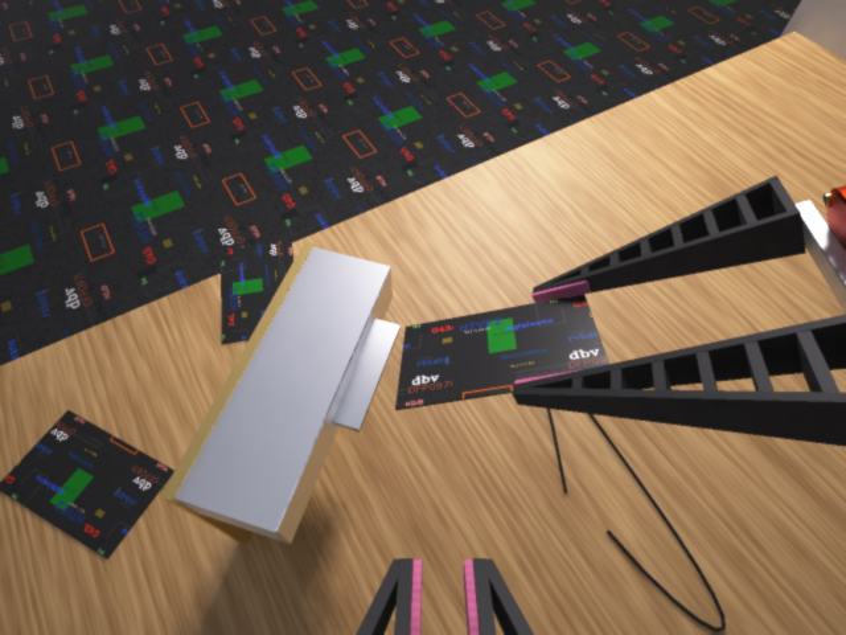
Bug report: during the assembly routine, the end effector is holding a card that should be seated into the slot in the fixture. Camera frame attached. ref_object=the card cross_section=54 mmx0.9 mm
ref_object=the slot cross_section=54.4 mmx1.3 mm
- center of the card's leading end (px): x=400, y=364
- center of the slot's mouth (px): x=380, y=376
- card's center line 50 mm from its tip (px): x=512, y=345
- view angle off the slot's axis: 79°
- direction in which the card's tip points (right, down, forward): [-0.97, 0.18, 0.18]
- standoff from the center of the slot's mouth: 10.1 mm
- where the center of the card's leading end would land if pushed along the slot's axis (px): x=379, y=358
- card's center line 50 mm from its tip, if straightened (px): x=510, y=395

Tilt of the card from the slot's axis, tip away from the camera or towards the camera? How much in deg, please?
away, 7°

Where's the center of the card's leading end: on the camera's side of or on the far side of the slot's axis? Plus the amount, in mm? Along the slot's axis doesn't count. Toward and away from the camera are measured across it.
Hard to tell from this view: probably between 19.0 mm to the camera's side and 6.0 mm to the camera's side. A closer look or another angle would help.

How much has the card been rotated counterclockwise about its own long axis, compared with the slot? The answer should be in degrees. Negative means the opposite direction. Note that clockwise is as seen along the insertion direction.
-18

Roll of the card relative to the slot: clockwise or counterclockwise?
clockwise

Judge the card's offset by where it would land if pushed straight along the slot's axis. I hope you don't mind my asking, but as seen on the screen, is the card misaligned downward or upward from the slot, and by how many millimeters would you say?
Upward, 7.5 mm

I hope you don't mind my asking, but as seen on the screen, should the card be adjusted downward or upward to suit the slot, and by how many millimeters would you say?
Downward, 7.5 mm
